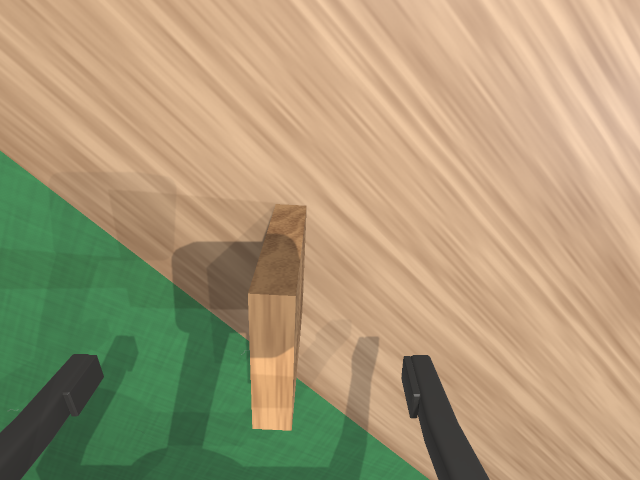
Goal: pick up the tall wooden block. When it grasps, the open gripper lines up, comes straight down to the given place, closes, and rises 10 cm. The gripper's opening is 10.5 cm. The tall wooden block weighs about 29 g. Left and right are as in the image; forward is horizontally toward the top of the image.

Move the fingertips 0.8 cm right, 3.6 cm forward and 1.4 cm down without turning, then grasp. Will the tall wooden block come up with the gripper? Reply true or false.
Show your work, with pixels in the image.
Open fingertips: [119, 256] and [427, 256]
Their height above the table: 4.0 cm
Way in: clear.
The fingers overlap it by 2.8 cm from their tips.
Width at the pads: 1.2 cm
Once gripped, the pads press on it head-on.
Weight: about 29 g
Center of mass: [282, 304], 2.4 cm horizontally from the middle of where it's gripped
The pads can hold that.
Answer: true

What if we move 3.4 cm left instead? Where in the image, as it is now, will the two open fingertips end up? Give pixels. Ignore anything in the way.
[4, 364] and [303, 365]

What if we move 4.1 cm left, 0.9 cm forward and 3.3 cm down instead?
[36, 290] and [289, 290]

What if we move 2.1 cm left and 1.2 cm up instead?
[20, 391] and [343, 392]

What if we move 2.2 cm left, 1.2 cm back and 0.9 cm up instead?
[34, 408] and [338, 409]

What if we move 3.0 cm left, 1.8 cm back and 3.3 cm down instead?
[81, 342] and [317, 342]

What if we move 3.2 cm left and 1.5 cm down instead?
[38, 335] and [310, 336]

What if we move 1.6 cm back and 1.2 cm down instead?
[126, 372] and [393, 373]

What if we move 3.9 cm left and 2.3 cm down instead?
[33, 323] and [293, 323]
